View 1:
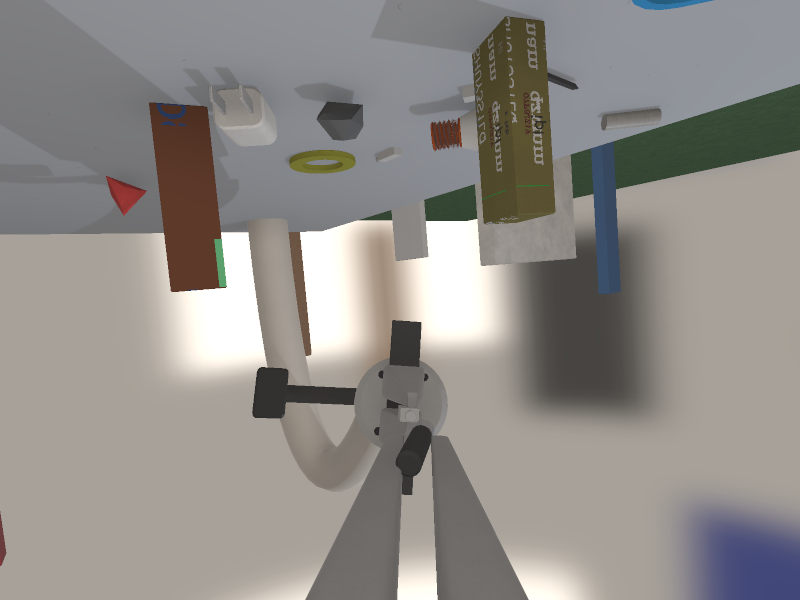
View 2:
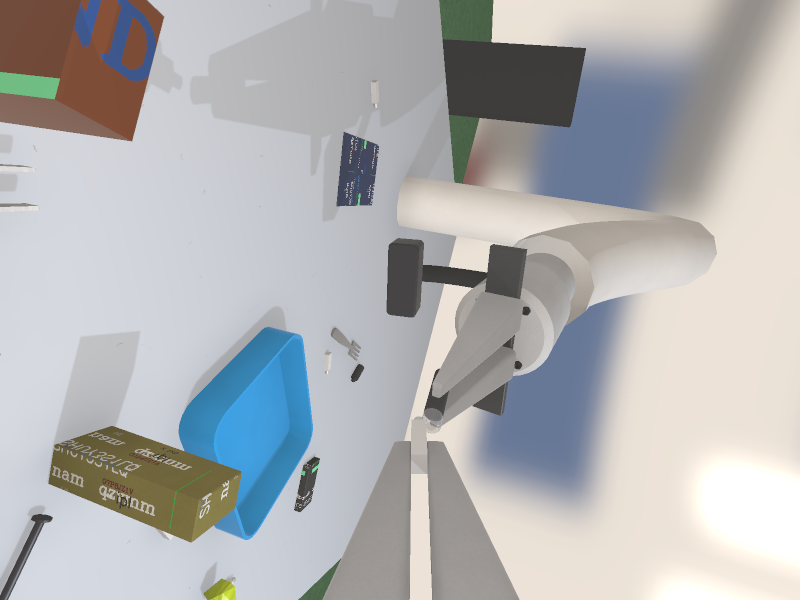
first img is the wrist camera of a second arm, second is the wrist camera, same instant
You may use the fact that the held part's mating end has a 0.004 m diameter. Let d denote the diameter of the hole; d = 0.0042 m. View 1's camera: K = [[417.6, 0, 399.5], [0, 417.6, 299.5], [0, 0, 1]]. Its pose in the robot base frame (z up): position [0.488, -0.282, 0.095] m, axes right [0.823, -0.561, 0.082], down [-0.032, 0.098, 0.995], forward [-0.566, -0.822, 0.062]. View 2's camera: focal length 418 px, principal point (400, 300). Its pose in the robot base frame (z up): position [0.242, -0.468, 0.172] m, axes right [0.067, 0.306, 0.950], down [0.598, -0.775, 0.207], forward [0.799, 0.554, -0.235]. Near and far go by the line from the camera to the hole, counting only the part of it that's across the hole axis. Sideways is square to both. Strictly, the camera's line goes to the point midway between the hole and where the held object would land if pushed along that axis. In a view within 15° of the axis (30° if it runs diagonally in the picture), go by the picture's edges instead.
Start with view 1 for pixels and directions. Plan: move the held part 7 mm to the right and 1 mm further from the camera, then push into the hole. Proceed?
Not yet. Tilt the held part's tail end 7° to the right and 18° nearer to the camera, pivoting on its leading end. Then make that move, and guide it straight in.
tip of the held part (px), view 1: (410, 416)
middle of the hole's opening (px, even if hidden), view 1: (424, 430)
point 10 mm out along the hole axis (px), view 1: (427, 422)
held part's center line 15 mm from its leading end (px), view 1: (408, 413)
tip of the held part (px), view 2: (418, 420)
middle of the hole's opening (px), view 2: (430, 426)
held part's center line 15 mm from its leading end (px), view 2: (419, 444)
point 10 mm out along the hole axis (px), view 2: (425, 446)
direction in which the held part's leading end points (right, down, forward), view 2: [0.04, -0.28, 0.96]
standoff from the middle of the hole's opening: 3 mm
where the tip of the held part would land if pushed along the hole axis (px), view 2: (420, 414)
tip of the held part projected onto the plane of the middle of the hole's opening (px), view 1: (409, 418)
